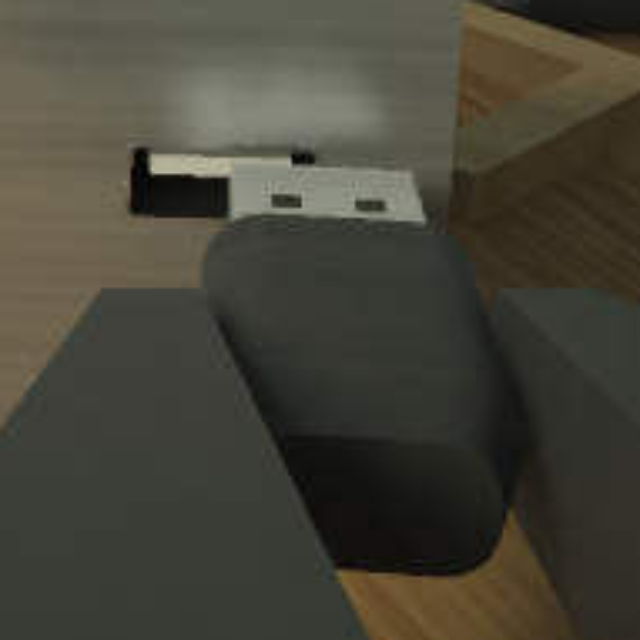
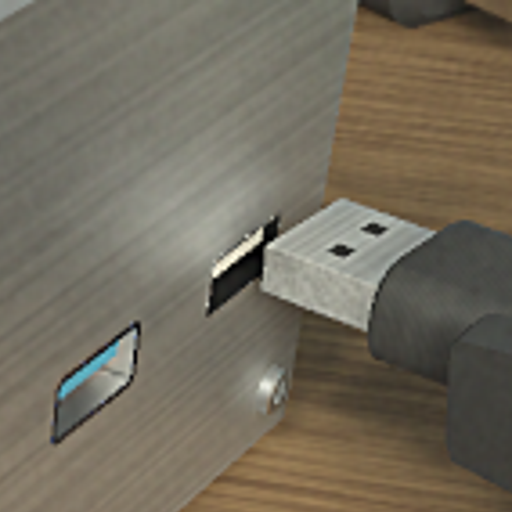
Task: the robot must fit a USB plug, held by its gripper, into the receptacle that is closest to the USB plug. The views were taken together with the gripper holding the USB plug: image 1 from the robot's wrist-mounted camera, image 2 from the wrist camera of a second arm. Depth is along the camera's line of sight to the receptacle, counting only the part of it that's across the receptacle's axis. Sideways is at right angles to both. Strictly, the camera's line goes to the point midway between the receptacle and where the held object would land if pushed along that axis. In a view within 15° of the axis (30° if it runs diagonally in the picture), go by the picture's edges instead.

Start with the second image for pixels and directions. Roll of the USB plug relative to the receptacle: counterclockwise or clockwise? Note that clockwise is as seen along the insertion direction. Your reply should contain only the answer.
Counterclockwise
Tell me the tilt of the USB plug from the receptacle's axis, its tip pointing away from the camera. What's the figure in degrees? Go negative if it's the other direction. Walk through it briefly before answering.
Tip at (299, 243)
10 mm back along its center line: (396, 279)
If it were straight, that would be at (403, 276)
The difference has a component of 4.0 px toward the camera
At about 3.51 px/mm, that's 4.0 / 3.51 = 1.1 mm
Its tail end leans asin(1.1 / 10) = 6° that way, so its tip points away from the camera
Answer: 6
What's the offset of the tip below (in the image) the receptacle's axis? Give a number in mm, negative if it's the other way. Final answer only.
-3.2
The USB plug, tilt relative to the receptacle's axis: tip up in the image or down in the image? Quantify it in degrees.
3° up
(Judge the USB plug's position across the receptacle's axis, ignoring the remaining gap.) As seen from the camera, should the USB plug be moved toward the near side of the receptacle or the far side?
near
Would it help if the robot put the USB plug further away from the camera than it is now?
No
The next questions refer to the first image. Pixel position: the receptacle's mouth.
(222, 184)
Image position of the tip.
(320, 197)
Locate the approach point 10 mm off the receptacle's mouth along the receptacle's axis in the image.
(246, 257)
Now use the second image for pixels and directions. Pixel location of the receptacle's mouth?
(243, 265)
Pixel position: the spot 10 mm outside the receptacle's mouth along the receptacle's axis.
(346, 299)
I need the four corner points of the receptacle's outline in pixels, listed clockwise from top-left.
(214, 265), (280, 213), (271, 265), (206, 318)
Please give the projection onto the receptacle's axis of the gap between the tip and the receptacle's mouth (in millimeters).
2.3
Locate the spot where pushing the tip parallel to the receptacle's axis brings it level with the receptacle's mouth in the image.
(276, 235)
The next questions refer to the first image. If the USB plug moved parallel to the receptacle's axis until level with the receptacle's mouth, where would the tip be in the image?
(313, 181)
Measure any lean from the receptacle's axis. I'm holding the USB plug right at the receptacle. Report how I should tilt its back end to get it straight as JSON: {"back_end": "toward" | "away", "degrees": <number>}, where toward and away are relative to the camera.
{"back_end": "away", "degrees": 3}
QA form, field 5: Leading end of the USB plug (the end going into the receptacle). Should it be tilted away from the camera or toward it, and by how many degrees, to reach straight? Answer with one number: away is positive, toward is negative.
-3°
